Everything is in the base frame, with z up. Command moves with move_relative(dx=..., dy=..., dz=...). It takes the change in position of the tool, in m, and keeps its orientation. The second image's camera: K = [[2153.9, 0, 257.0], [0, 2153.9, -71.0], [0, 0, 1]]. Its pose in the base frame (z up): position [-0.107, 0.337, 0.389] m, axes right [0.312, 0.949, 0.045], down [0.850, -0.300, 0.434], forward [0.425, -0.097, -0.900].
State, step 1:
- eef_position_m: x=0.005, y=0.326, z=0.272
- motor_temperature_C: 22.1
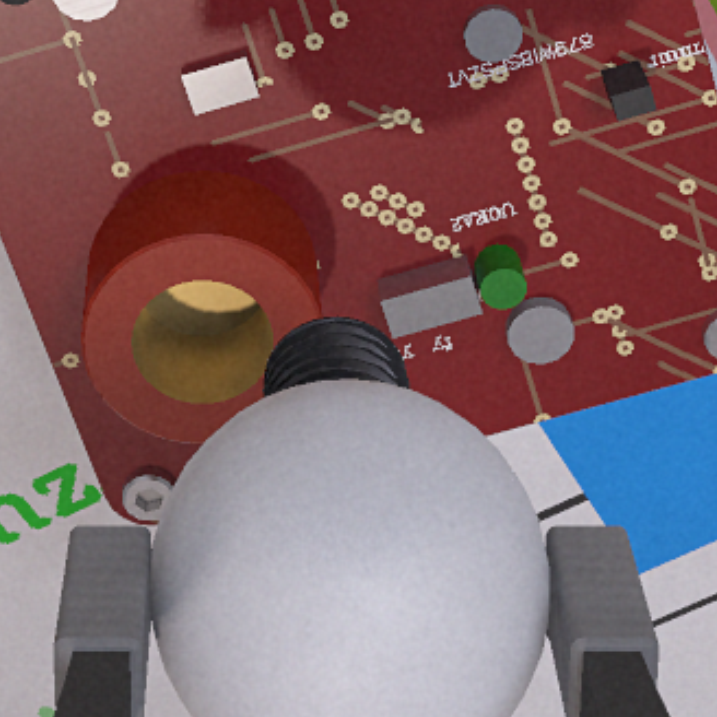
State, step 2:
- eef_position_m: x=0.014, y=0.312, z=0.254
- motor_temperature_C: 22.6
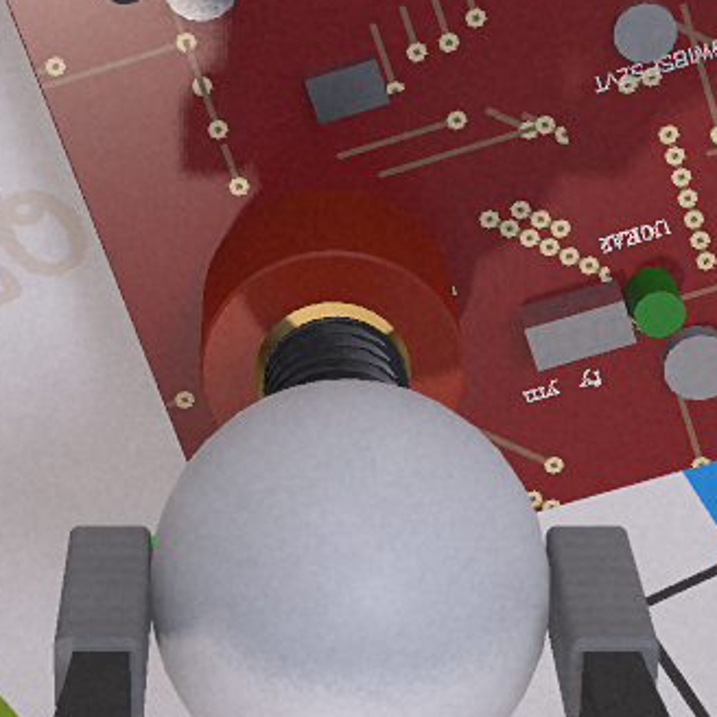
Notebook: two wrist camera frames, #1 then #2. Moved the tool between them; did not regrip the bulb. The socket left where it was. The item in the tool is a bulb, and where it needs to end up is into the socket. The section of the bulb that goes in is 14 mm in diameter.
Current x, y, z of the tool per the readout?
x=0.014, y=0.312, z=0.254
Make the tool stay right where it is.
move_relative(dx=0.000, dy=0.000, dz=0.000)
